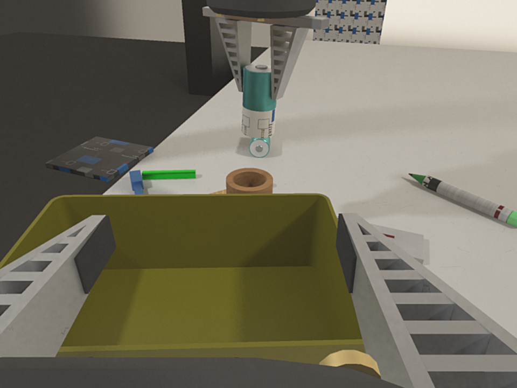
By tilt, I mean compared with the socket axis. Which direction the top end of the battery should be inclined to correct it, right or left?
It should be inclined to the left.
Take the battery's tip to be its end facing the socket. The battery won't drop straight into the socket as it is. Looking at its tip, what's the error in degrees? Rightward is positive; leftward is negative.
-2.1°
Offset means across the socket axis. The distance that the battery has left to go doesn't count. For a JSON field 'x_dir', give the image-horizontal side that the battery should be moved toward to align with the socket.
left
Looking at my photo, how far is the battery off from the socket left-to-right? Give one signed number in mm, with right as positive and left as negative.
+6.4 mm
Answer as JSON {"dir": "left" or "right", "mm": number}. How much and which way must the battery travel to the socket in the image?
{"dir": "left", "mm": 6.4}
